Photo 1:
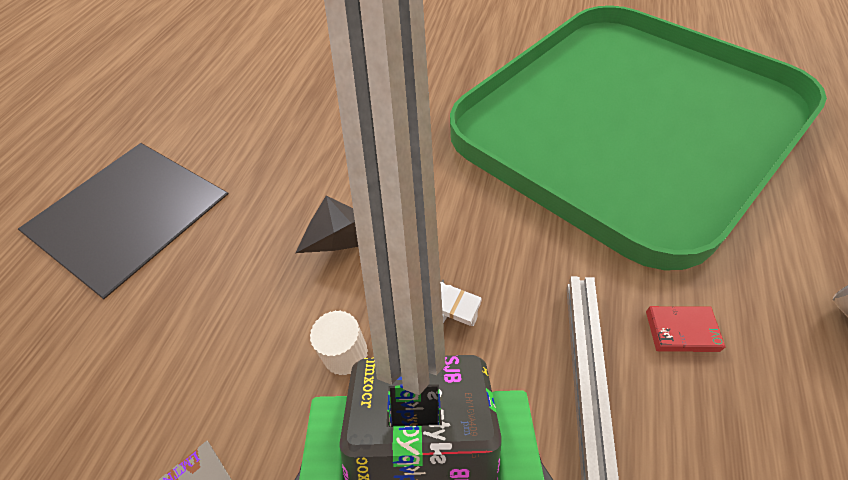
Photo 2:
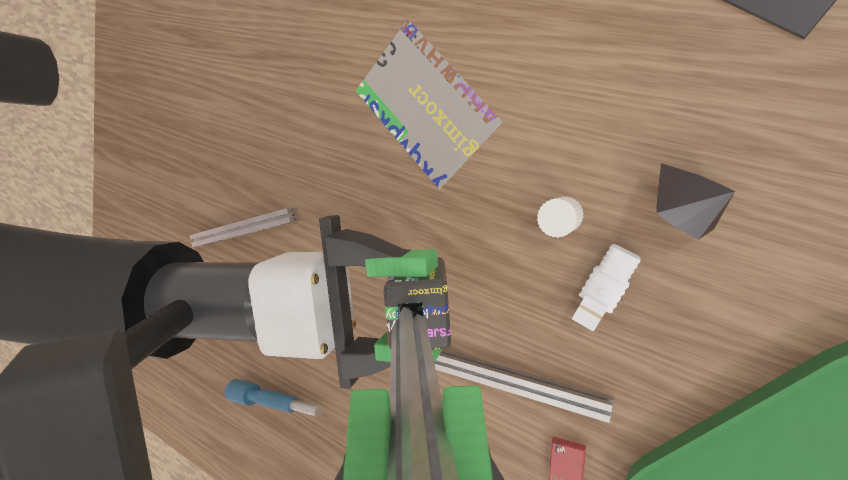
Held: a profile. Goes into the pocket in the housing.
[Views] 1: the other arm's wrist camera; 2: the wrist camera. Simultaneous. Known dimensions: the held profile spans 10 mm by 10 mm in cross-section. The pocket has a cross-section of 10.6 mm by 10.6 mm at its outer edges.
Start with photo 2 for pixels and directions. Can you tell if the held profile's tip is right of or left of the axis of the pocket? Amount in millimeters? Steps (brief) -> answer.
Tip at (408,322), pocket at (411,315)
Gap along the axis ≈ 9.8 mm
Pushed straight in, it lands at (409,314)
Its miss has a component of 1.3 px left
Scale that way ≈ 2.31 px/mm
Offset = 1.3 / 2.31 = 0.6 mm
Answer: Left, 0.6 mm

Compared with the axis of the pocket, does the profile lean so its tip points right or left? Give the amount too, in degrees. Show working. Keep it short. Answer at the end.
Tip at (408,322)
50 mm back along its center line: (412,372)
If it were straight, that would be at (399,381)
The difference has a component of 11.4 px right
At about 3.29 px/mm, that's 11.4 / 3.29 = 3.5 mm
Its back end leans asin(3.5 / 50) = 4° that way, so its tip points left
Answer: Left, 4 degrees

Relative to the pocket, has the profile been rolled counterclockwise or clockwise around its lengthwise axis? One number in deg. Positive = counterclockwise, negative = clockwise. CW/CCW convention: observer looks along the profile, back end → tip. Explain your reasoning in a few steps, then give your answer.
Across its tip, its midline runs from (397,317) to (419,328)
Matched to the pocket, that would run from (396,323) to (420,321)
So it's rolled about 33° clockwise
Answer: -33

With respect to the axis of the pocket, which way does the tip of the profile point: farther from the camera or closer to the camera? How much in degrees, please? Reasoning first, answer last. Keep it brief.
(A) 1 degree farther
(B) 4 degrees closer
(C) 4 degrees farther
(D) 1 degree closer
Tip at (408,322)
50 mm back along its center line: (412,372)
If it were straight, that would be at (399,381)
The difference has a component of 11.1 px closer to the camera
At about 3.03 px/mm, that's 11.1 / 3.03 = 3.7 mm
Its back end leans asin(3.7 / 50) = 4° that way, so its tip points farther from the camera
Answer: C

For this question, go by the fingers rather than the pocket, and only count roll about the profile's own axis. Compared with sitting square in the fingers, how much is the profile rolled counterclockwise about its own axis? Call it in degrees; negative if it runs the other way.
-30
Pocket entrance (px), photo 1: (414,404)
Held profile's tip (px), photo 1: (411,371)
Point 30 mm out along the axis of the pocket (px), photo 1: (410,285)
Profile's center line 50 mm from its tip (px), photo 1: (386,114)
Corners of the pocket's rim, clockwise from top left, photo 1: (390,386), (437,385), (440,424), (387,425)
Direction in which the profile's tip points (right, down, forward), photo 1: [0.07, 0.91, 0.40]
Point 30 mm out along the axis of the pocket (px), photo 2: (407,343)
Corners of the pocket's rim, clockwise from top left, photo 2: (397,304), (422,302), (424,325), (399,327)
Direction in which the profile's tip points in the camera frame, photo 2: [-0.07, -0.14, 0.99]
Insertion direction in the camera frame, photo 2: [0.01, -0.20, 0.98]
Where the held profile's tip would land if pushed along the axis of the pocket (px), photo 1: (413,406)
